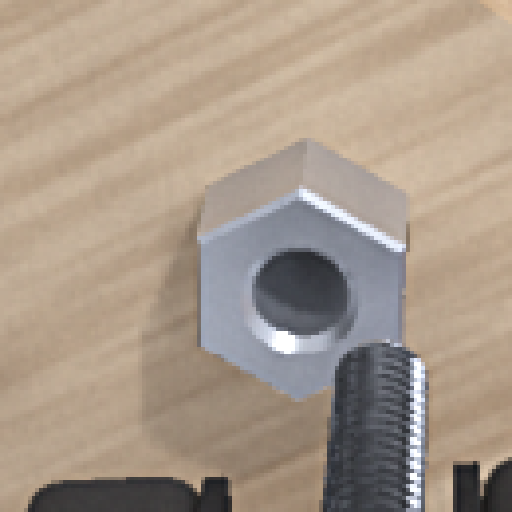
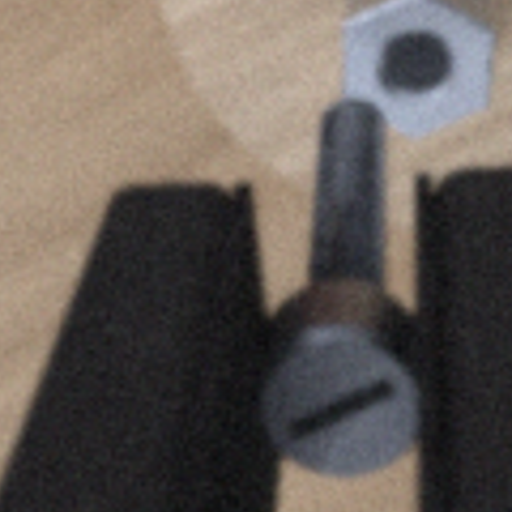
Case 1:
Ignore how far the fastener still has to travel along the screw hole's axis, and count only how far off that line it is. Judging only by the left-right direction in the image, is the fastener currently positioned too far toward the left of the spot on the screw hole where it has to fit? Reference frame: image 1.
No
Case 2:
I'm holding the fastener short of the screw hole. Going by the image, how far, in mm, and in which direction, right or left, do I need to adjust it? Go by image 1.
6 mm, left
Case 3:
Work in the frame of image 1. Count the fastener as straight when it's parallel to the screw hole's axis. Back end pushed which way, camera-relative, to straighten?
Toward the camera.
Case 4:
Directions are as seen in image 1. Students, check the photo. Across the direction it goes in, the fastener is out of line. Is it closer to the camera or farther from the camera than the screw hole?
Closer
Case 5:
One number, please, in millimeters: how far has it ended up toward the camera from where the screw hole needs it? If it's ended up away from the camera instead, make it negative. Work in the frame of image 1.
+1 mm
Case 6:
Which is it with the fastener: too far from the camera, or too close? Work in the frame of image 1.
Too close to the camera, 1 mm.
